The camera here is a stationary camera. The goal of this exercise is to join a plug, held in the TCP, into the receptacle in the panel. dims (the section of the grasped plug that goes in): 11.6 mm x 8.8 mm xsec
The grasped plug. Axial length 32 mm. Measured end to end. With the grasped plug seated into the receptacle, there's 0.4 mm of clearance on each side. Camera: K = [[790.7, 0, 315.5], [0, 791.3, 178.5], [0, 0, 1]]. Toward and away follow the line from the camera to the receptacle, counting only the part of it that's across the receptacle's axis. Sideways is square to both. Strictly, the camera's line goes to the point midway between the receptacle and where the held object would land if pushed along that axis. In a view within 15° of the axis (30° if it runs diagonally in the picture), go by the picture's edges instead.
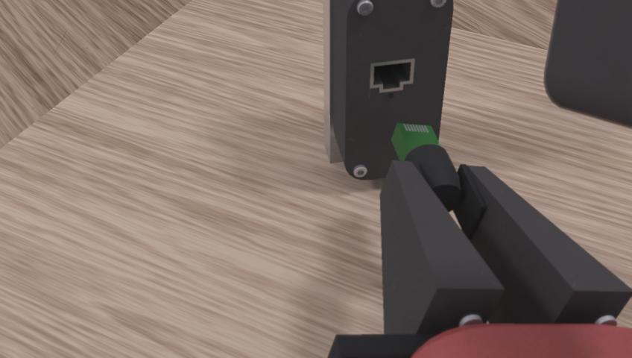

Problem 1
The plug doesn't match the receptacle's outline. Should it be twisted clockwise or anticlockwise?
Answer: anticlockwise

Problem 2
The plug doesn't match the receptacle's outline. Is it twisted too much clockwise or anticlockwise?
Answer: clockwise

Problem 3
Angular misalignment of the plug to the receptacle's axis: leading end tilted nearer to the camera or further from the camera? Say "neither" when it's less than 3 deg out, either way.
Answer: neither

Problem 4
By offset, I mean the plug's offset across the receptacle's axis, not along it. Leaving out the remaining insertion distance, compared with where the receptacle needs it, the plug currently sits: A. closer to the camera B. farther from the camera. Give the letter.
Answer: B

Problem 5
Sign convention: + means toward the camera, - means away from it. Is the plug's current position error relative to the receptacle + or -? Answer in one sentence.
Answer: The error is -.
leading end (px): (410,132)
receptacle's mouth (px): (392,73)
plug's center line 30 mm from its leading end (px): (439,194)
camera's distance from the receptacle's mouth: 26.2 cm
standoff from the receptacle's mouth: 20 mm
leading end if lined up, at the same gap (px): (408,108)
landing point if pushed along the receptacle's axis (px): (394,96)
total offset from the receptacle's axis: 9 mm
